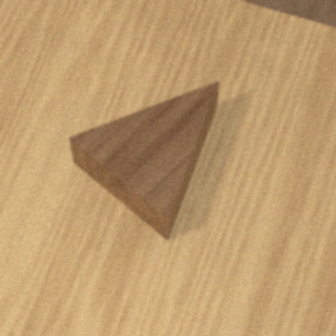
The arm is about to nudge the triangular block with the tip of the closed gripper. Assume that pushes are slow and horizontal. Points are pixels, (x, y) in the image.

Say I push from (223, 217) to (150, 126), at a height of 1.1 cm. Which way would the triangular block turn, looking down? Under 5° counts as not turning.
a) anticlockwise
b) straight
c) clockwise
a
